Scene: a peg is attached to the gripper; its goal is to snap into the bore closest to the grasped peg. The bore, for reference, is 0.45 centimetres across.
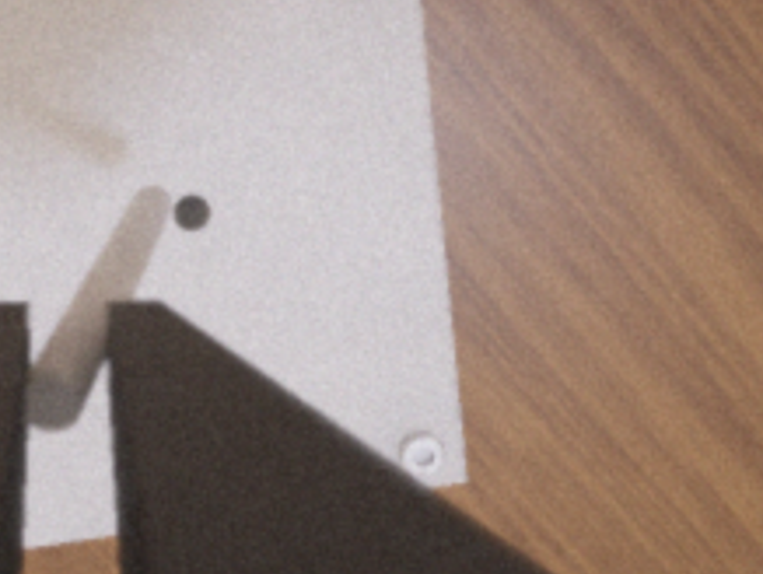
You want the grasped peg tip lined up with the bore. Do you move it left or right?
Right
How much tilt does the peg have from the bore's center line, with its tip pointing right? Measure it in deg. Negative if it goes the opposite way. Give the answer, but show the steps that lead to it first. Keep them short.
Tip at (152, 204)
50 mm back along its center line: (63, 375)
If it were straight, that would be at (205, 409)
The difference has a component of 125.7 px left
At about 15.25 px/mm, that's 125.7 / 15.25 = 8.2 mm
Its back end leans asin(8.2 / 50) = 9° that way, so its tip points right
Answer: 9
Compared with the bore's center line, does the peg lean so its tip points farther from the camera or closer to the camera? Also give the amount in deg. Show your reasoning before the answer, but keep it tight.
Tip at (152, 204)
50 mm back along its center line: (63, 375)
If it were straight, that would be at (205, 409)
The difference has a component of 67.1 px closer to the camera
At about 14.25 px/mm, that's 67.1 / 14.25 = 4.7 mm
Its back end leans asin(4.7 / 50) = 5° that way, so its tip points farther from the camera
Answer: 5° farther
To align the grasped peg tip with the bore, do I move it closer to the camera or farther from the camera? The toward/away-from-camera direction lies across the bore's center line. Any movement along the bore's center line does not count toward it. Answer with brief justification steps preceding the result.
Tip at (152, 204), bore at (191, 213)
Gap along the axis ≈ 13.4 mm
Pushed straight in, it lands at (144, 172)
Its miss has a component of 52.7 px closer to the camera
Scale that way ≈ 8.39 px/mm
Offset = 52.7 / 8.39 = 6.3 mm
Answer: Farther
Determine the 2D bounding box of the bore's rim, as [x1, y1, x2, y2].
[172, 194, 211, 231]
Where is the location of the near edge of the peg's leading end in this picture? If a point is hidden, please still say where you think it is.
(146, 184)
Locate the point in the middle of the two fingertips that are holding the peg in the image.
(68, 337)
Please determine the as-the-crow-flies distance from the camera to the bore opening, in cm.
14.6 cm
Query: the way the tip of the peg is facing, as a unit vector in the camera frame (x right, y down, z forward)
[0.17, -0.19, 0.97]
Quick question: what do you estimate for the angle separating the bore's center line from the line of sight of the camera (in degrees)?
17
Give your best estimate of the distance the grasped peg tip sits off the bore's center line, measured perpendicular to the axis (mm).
7.3
